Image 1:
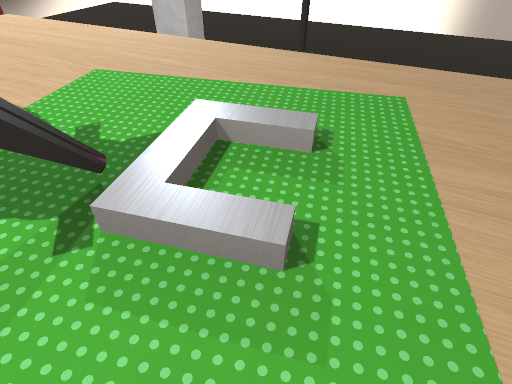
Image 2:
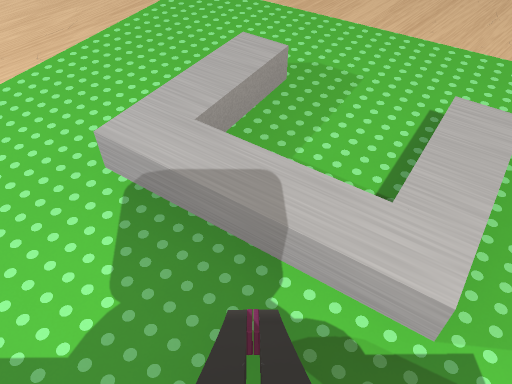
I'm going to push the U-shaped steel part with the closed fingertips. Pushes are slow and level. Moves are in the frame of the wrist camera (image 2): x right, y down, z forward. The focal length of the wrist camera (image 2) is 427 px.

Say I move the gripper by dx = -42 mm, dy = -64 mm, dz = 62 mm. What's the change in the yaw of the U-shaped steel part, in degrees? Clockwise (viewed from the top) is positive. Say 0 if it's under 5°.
15
